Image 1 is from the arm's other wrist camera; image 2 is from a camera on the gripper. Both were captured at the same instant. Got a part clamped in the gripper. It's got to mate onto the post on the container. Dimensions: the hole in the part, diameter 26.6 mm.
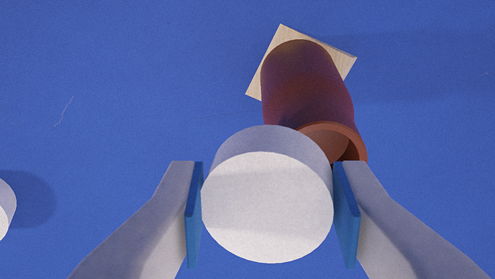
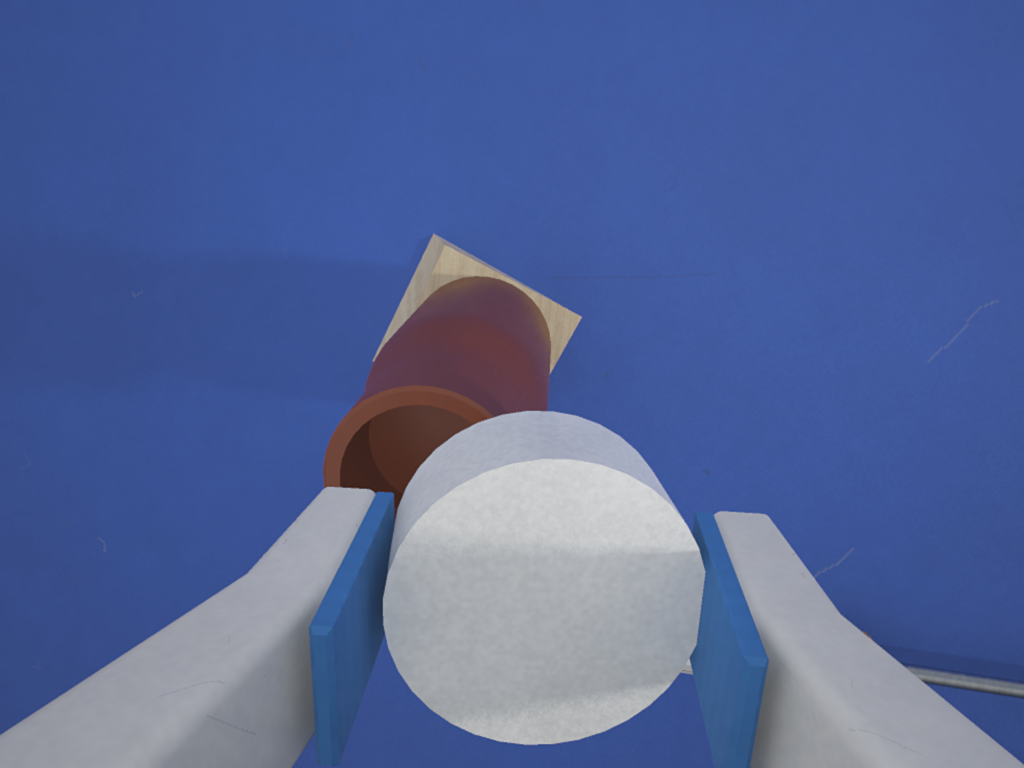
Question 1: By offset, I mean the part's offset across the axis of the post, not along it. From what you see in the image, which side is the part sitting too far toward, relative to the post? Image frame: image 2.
The right
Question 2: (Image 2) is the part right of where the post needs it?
yes
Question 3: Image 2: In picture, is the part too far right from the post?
Yes
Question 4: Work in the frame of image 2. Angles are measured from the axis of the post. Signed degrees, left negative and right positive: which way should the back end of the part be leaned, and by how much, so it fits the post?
-7.7°
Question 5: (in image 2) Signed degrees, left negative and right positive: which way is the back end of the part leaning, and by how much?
+7.7°
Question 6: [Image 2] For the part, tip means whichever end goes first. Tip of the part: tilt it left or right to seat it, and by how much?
Right by 7.7°
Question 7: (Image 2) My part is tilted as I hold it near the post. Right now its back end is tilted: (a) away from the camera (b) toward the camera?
b
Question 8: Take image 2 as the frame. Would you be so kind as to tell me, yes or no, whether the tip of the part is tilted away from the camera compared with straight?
Yes
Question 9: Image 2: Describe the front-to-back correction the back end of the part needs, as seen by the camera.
Leaning away from the camera
